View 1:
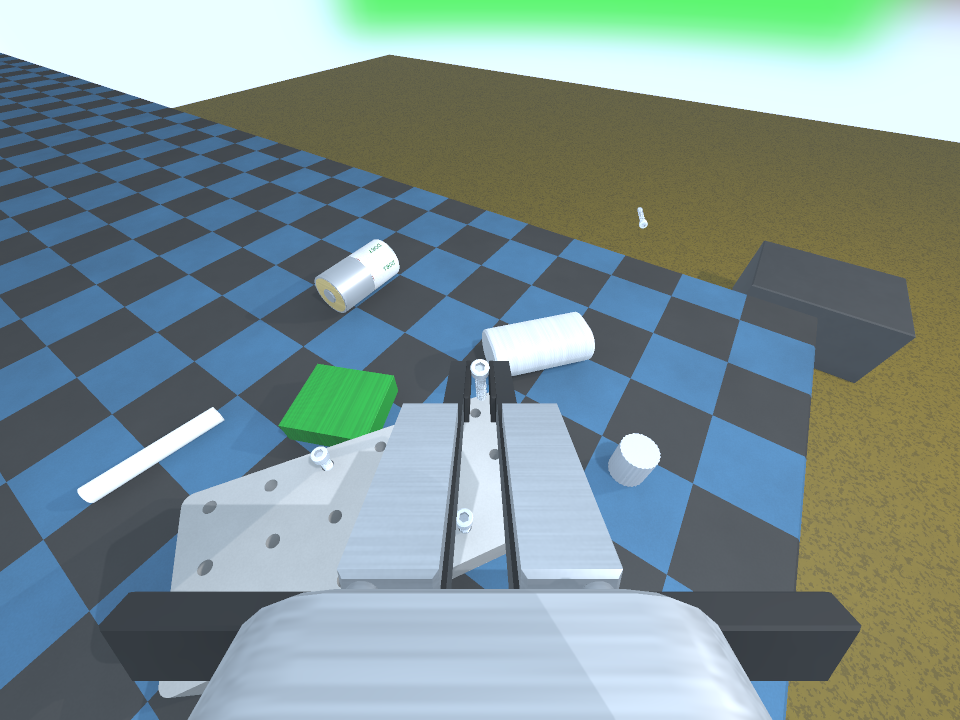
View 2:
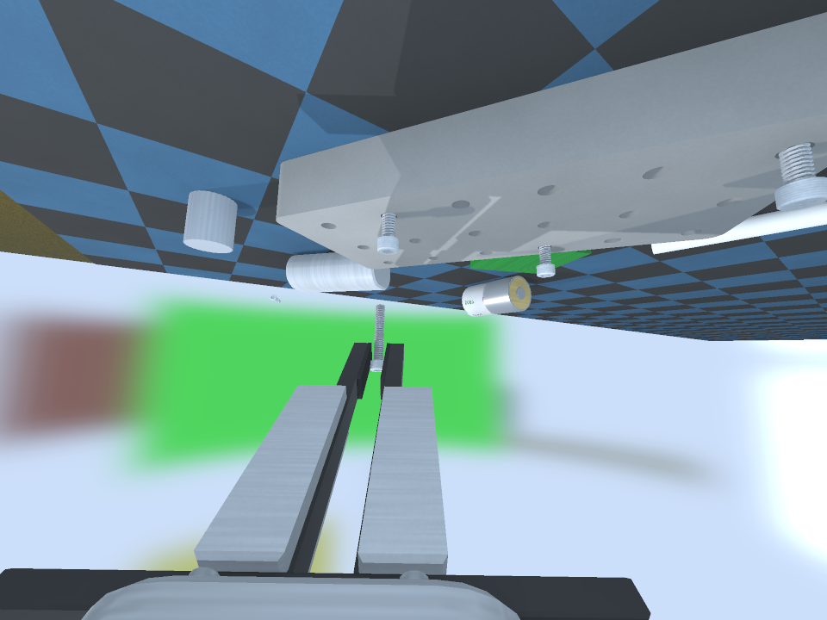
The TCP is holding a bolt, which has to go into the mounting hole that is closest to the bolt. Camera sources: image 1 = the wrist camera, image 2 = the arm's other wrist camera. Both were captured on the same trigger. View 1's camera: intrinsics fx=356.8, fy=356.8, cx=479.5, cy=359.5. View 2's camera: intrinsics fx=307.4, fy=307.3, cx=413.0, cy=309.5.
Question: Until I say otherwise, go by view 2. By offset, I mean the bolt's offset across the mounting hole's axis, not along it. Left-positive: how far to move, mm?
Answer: -3.8 mm
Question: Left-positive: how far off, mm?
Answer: 3.8 mm
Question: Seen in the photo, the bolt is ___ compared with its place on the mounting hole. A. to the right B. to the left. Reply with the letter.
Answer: B
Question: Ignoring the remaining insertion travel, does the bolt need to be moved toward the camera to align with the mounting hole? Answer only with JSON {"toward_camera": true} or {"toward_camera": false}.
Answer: {"toward_camera": false}
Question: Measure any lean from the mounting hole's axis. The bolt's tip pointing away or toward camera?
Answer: away
